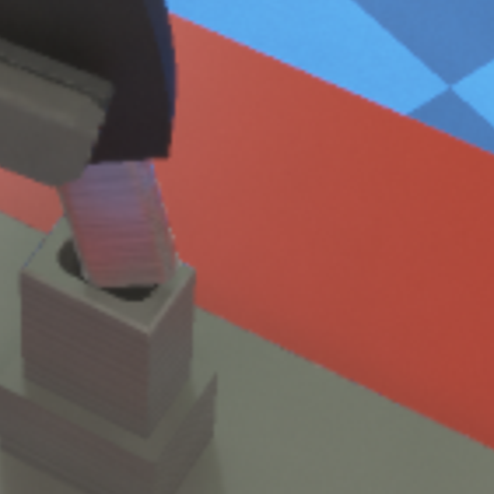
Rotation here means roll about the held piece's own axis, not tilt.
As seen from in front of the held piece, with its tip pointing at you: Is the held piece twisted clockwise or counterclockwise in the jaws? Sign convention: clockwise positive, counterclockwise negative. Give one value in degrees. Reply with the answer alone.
12
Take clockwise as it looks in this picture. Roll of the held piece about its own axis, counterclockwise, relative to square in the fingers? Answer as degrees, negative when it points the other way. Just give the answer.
12
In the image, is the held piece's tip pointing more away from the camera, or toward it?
away
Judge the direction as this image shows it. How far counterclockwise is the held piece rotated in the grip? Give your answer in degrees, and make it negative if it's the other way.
12
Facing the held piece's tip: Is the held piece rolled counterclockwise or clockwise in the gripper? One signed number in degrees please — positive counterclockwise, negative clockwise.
-12
